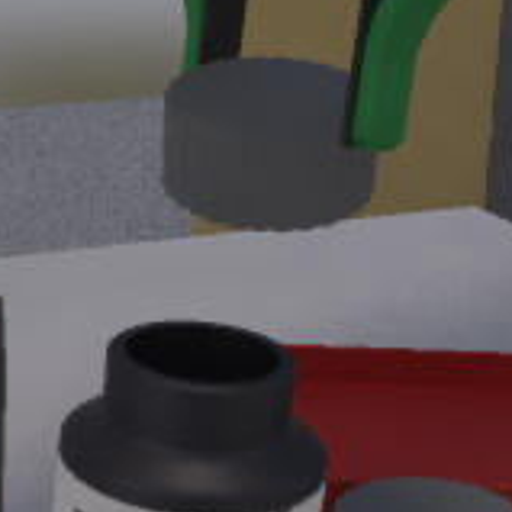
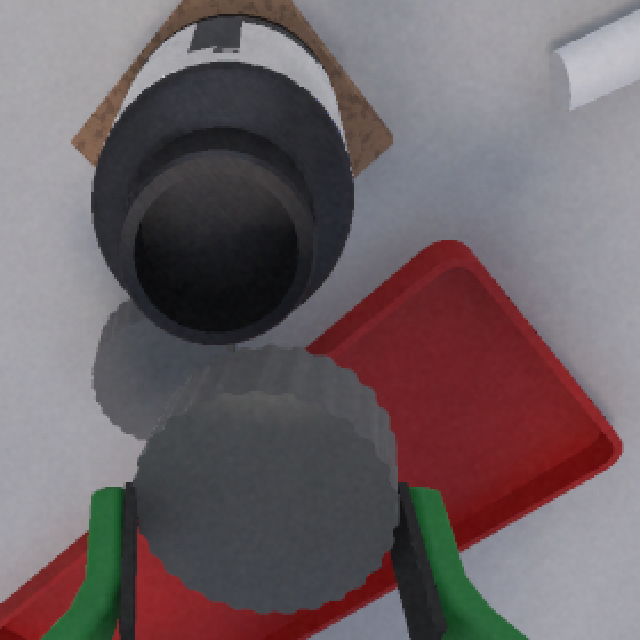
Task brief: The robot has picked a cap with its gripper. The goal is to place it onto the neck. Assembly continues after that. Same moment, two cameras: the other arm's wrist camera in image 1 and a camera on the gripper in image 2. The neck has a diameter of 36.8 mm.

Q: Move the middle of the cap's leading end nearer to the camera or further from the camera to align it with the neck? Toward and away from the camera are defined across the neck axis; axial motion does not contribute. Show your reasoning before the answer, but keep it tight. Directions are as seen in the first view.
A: The first view: leading end at (266, 181), neck at (202, 352)
The second view: leading end at (272, 458), neck at (215, 259)
Let g be the gap along the axis, d the offset away from the first view's camera, and s the offset to the right in the first view
s ≈ 8.7 mm
In the first view it looks 35.1 mm out along the axis: 0.94 g + 0.35 d - 0.01 s = 35.1
In the second view it looks 14.0 mm across the axis (right is positive): 0.79 d - 0.62 s = 14.0
Solving: g = 28.3 mm, d = 24.5 mm
=> Nearer
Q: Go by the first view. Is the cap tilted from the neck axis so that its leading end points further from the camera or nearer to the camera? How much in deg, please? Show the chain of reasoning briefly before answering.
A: If it were straight, the cap would be seen about 76° from end-on
It's seen about 63° from end-on
Its rear end leans 76 - 63 = 13° nearer to the camera, so its leading end points further from the camera
=> Further, 13 degrees
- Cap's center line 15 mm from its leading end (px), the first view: (272, 111)
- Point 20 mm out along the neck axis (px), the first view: (213, 252)
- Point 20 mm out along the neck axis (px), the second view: (209, 314)
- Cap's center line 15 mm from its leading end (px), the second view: (261, 504)
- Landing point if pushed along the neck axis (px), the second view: (271, 369)
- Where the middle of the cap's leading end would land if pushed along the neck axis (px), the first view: (250, 315)
